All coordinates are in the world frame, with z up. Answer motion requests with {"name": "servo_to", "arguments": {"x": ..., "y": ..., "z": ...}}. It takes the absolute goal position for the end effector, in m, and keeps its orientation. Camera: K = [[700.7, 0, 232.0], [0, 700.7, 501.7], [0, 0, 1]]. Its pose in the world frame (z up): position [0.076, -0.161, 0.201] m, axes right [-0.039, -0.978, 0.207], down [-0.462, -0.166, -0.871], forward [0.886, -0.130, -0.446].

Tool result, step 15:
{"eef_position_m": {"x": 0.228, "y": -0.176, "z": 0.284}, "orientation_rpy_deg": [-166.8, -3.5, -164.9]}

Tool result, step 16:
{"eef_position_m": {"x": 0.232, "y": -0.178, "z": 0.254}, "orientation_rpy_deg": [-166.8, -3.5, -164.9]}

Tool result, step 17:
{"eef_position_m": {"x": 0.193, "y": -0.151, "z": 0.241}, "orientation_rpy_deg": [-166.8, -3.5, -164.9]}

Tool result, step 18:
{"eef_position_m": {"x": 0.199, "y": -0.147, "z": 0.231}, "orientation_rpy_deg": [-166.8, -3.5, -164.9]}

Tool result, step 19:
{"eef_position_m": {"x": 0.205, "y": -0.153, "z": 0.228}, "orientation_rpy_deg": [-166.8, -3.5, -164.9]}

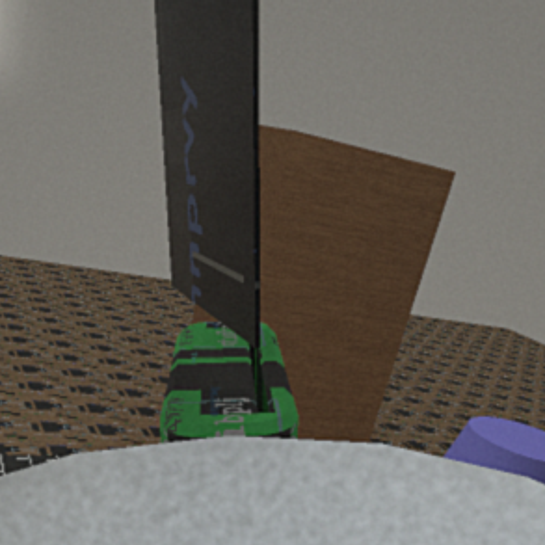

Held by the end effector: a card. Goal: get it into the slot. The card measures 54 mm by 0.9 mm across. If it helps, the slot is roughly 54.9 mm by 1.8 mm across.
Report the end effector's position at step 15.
{"x": 0.228, "y": -0.176, "z": 0.284}
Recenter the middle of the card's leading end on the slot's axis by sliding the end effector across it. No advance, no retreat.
{"name": "servo_to", "arguments": {"x": 0.205, "y": -0.161, "z": 0.230}}
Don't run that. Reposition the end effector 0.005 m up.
{"name": "servo_to", "arguments": {"x": 0.205, "y": -0.153, "z": 0.233}}
